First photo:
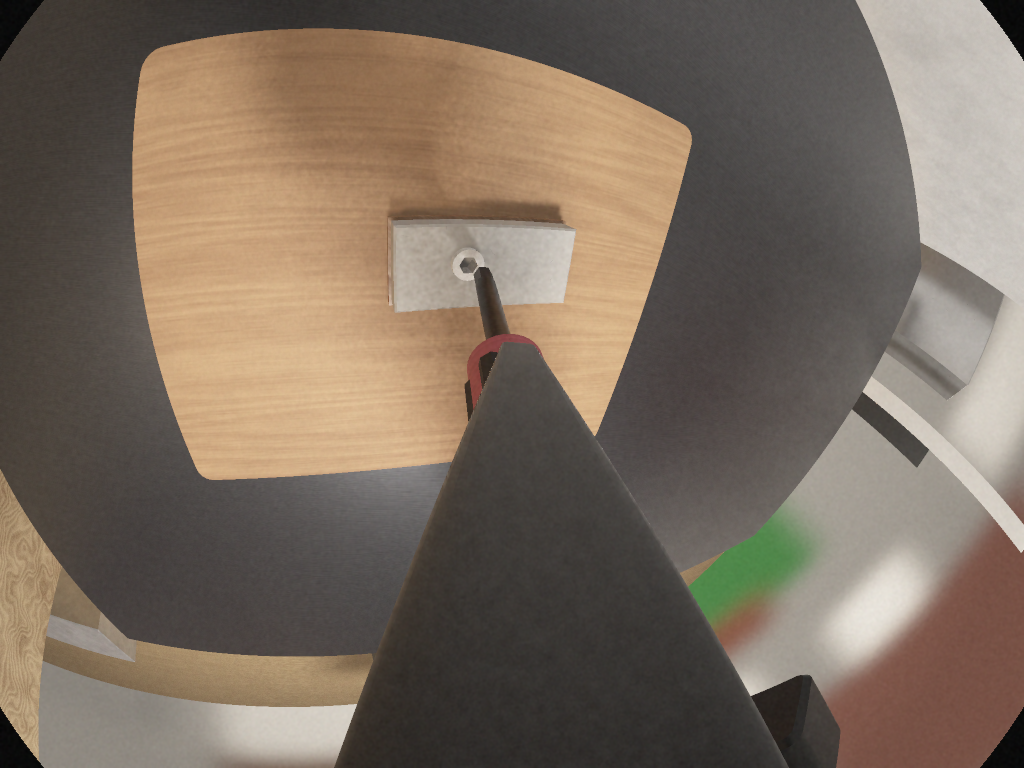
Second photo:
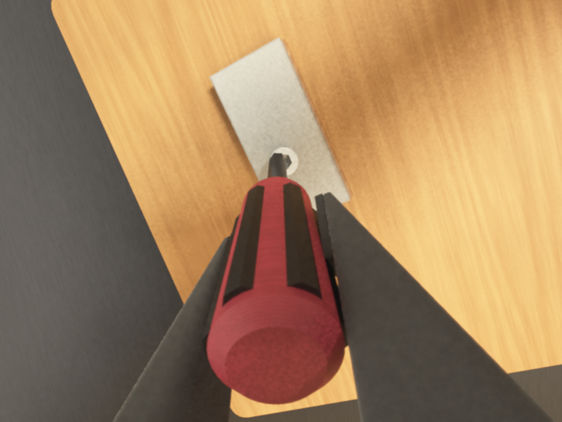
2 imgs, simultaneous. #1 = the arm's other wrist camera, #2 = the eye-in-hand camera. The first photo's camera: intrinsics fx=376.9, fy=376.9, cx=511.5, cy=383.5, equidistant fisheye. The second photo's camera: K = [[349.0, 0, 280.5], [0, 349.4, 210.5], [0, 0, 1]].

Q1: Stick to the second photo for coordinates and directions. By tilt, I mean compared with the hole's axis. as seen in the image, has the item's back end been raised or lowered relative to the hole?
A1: it's been lowered.
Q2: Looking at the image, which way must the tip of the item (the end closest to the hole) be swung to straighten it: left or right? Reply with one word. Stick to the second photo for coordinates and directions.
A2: right
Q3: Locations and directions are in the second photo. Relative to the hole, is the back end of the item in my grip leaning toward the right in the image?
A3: Yes
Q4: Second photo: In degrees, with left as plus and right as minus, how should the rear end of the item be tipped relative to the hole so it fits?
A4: +11°
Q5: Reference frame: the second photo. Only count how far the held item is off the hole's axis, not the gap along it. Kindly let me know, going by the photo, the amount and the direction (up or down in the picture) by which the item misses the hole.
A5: Up, 2.2 mm
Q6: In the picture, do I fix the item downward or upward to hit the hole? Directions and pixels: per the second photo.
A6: Fix it downward in the picture.
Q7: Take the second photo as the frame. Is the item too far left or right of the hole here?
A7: left
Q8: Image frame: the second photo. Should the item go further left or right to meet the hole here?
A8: right
